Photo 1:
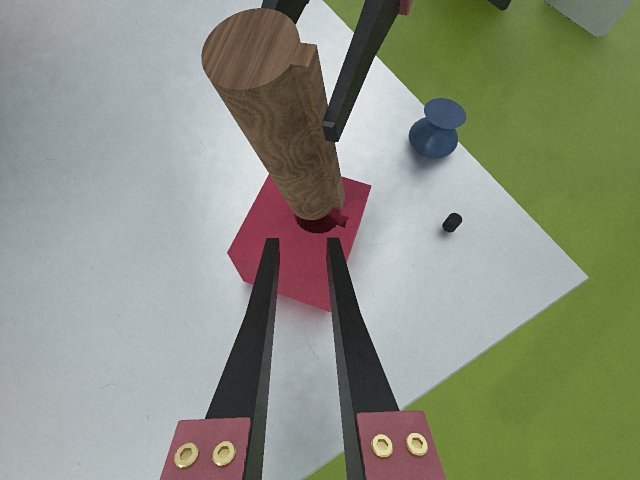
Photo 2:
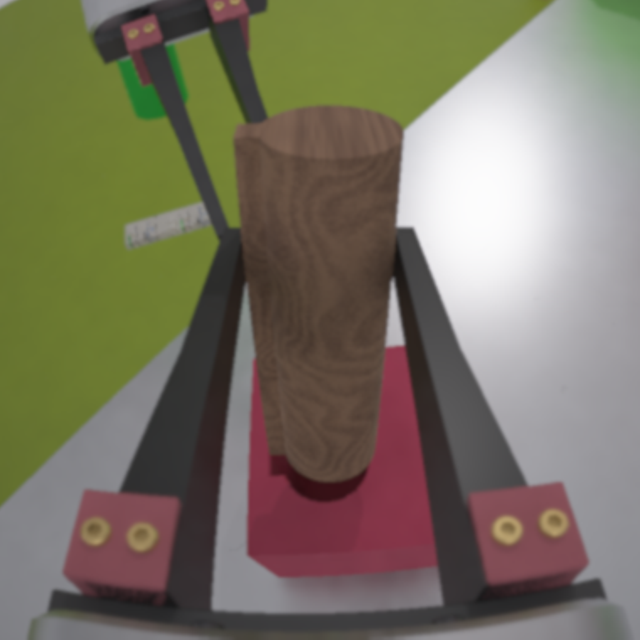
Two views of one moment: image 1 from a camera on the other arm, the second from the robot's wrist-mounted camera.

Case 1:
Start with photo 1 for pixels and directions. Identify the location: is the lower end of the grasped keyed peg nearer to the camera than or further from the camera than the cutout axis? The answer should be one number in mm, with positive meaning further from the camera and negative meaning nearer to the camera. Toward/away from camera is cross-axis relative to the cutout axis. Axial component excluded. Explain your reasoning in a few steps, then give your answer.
Photo 1: leading end at (312, 197), cutout at (317, 212)
Photo 2: leading end at (329, 443), cutout at (325, 461)
Let g be the gap along the axis, d the offset away from photo 1's camera, and s the offset to the right in photo 1
s ≈ -4.6 mm
In photo 1 it looks 12.3 mm out along the axis: 0.52 g + 0.86 d + 0.01 s = 12.3
In photo 2 it looks 7.0 mm out along the axis: 0.37 g - 0.93 d - 0.03 s = 7.0
Solving: g = 21.7 mm, d = 1.2 mm
=> 1.2
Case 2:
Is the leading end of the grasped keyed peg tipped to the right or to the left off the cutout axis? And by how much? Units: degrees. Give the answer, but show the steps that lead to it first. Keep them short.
Leading end at (312, 197)
50 mm back along its center line: (299, 166)
If it were straight, that would be at (313, 155)
The difference has a component of 13.3 px to the left
At about 1.49 px/mm, that's 13.3 / 1.49 = 8.9 mm
Its top leans asin(8.9 / 50) = 10° that way, so its leading end points to the right
=> Right, 10°
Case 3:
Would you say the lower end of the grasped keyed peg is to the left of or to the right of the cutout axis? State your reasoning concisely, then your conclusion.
Leading end at (312, 197), cutout at (317, 212)
Gap along the axis ≈ 21.8 mm
Pushed straight in, it lands at (312, 211)
Its miss has a component of 5.2 px to the left
Scale that way ≈ 1.14 px/mm
Offset = 5.2 / 1.14 = 4.6 mm
=> Left
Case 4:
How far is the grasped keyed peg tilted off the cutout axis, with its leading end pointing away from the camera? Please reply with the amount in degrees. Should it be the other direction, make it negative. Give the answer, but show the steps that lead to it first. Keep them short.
Leading end at (312, 197)
50 mm back along its center line: (299, 166)
If it were straight, that would be at (313, 155)
The difference has a component of 9.8 px nearer to the camera
At about 1.17 px/mm, that's 9.8 / 1.17 = 8.4 mm
Its top leans asin(8.4 / 50) = 10° that way, so its leading end points further from the camera
=> 10
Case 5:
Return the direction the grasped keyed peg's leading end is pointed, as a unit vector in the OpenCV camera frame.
[0.14, 0.27, 0.95]
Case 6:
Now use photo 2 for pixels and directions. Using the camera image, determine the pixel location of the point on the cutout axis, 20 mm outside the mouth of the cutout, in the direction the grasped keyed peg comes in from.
(319, 446)
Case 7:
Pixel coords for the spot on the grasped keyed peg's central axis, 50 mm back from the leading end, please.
(329, 366)
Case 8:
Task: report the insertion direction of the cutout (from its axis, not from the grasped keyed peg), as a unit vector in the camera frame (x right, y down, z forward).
[0.08, 0.70, 0.71]
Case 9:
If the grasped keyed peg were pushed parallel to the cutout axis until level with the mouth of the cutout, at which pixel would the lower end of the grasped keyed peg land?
(335, 460)
